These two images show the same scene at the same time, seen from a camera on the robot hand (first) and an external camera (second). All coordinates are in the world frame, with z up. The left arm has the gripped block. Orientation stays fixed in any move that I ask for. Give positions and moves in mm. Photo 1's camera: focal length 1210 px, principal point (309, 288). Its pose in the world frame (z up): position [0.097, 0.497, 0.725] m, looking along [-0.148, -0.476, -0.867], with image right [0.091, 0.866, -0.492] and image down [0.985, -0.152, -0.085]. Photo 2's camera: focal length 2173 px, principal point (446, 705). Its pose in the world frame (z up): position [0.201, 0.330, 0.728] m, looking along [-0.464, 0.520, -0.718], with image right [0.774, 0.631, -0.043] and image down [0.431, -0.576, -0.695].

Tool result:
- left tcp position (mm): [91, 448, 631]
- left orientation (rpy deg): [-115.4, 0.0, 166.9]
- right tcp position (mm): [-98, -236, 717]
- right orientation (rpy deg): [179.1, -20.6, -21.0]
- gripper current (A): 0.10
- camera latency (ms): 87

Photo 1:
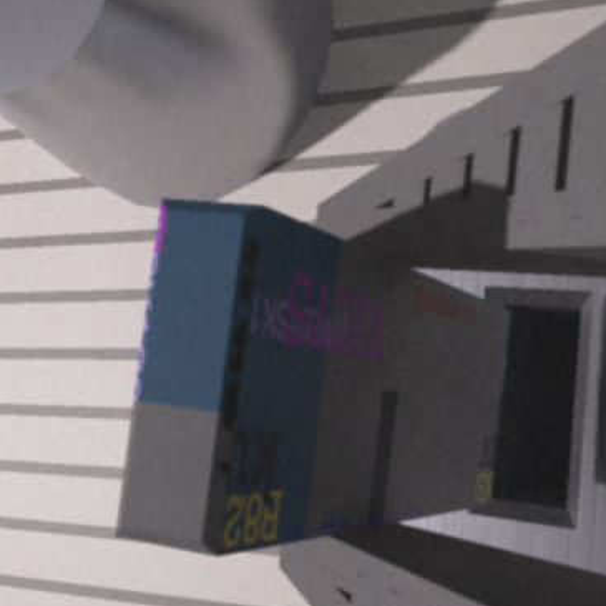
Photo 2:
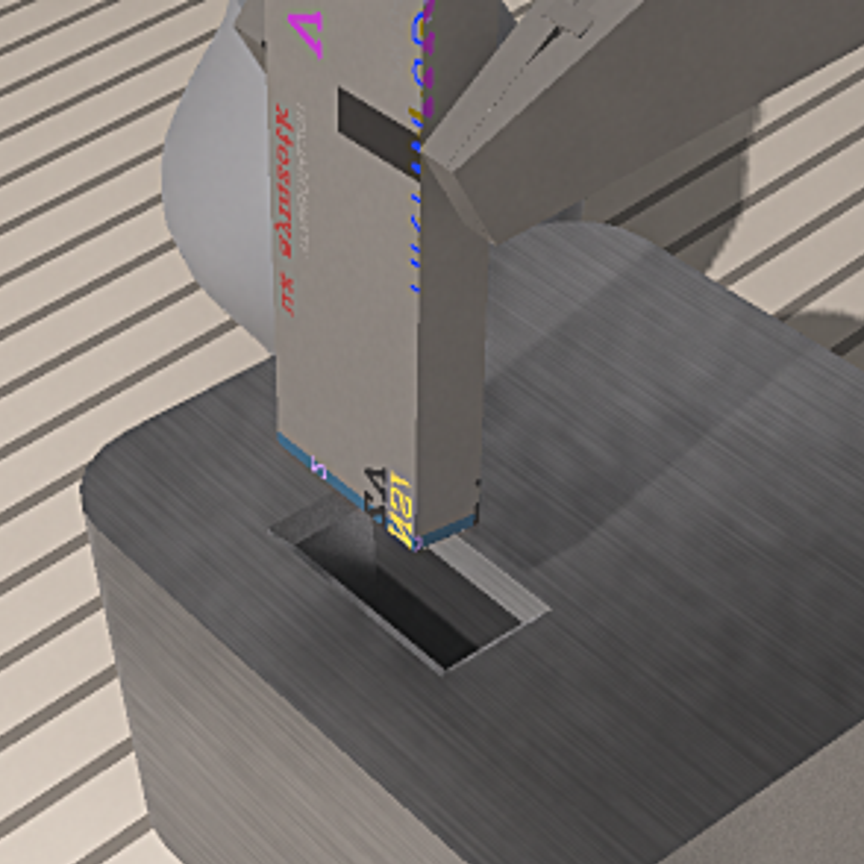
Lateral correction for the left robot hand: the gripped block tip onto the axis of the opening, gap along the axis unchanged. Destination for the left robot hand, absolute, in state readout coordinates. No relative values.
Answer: [91, 451, 631]
